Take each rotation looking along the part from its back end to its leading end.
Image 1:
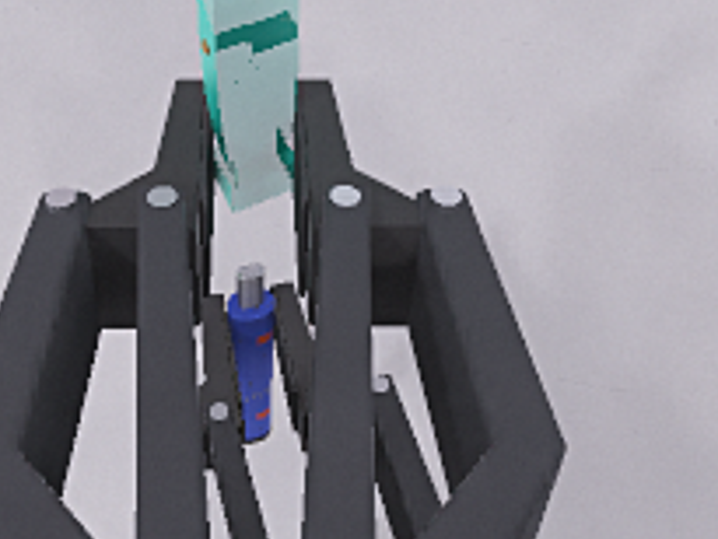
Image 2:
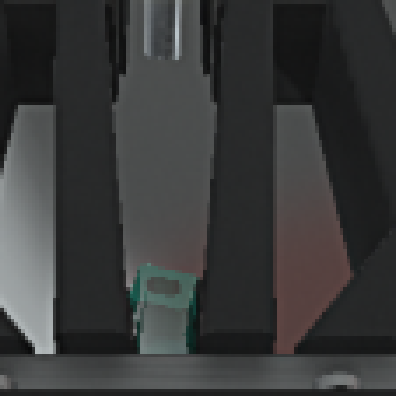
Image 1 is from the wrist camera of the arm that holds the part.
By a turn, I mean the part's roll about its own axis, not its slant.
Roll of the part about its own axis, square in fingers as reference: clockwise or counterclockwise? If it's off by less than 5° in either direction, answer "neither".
counterclockwise
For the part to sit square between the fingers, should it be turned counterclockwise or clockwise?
clockwise
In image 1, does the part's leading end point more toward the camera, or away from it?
away
